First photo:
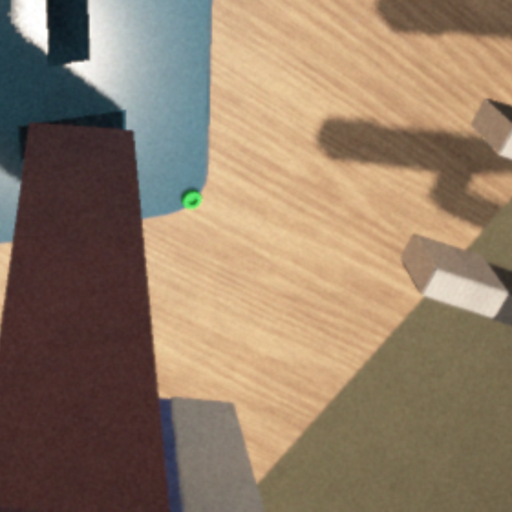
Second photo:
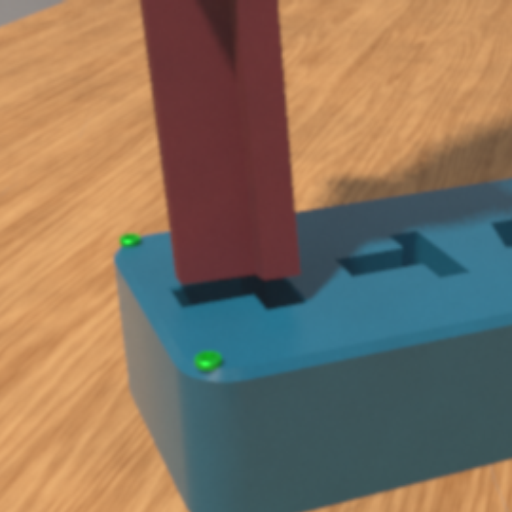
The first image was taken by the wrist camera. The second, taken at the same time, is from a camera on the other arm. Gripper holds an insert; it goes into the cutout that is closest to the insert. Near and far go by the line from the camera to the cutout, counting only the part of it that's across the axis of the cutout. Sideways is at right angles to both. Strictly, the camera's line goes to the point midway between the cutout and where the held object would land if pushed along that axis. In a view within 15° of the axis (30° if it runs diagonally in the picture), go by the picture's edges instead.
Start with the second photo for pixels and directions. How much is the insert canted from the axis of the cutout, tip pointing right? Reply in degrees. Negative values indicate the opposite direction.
4

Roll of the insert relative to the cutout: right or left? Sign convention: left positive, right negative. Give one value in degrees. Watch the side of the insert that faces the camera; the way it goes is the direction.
6

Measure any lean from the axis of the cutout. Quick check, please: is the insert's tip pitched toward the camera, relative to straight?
Yes

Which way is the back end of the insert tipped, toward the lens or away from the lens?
Away from the lens
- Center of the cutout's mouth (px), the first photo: [74, 165]
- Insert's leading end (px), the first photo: [77, 171]
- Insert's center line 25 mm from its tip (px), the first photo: [76, 234]
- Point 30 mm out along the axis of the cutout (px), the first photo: [110, 239]
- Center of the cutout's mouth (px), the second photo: [231, 287]
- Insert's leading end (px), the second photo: [232, 273]
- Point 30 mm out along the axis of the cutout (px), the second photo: [226, 152]
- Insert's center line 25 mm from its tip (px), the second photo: [220, 154]
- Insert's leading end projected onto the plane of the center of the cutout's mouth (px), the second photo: [233, 287]
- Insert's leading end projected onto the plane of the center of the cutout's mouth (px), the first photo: [74, 164]
